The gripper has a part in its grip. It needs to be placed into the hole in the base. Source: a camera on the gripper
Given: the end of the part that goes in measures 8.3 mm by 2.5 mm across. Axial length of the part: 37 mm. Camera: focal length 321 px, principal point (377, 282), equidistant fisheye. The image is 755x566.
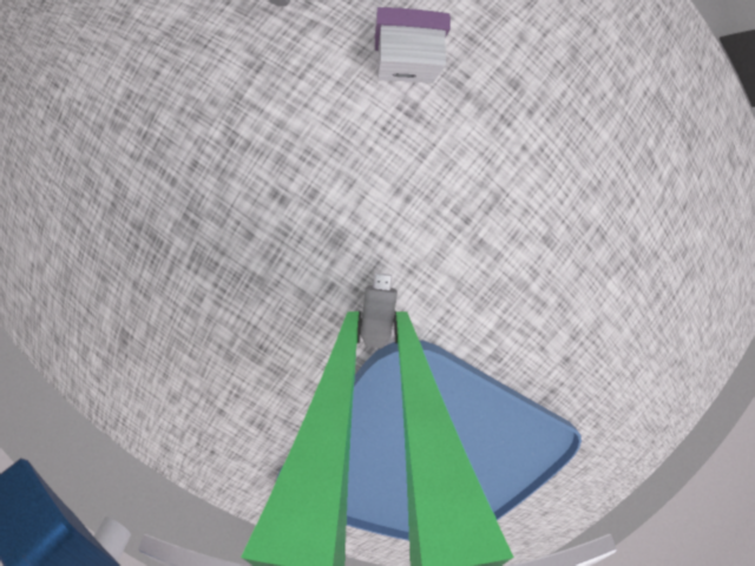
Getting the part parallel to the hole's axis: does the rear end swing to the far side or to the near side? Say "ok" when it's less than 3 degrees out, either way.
ok

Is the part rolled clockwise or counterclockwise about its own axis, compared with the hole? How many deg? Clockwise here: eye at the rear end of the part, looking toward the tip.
Hard to tell from this view: probably between 5 degrees clockwise and 26 degrees counterclockwise. A closer look or another angle would help.

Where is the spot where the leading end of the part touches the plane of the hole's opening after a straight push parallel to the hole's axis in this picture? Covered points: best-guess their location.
(386, 73)

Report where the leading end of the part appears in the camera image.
(383, 274)

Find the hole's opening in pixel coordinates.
(404, 75)

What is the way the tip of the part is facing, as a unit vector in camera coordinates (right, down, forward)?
[0.12, -0.94, -0.32]

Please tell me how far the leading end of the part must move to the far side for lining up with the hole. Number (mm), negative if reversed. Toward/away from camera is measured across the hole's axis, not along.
2.0

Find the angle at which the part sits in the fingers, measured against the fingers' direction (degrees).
80

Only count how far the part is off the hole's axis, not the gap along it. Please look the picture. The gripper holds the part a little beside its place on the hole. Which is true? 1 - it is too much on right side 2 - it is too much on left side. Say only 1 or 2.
2

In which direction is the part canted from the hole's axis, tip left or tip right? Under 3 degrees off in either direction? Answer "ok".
Right

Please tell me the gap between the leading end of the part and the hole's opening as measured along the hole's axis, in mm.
90.3

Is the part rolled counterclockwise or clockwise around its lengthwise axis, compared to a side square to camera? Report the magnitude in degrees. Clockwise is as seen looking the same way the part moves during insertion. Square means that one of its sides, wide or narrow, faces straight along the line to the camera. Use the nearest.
Unclear from this view: somewhere between 29 degrees clockwise and 2 degrees counterclockwise. I'd look again from closer, or from another side.

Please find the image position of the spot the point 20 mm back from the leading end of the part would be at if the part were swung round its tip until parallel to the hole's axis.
(382, 314)

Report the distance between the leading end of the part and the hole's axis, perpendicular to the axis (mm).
7.9
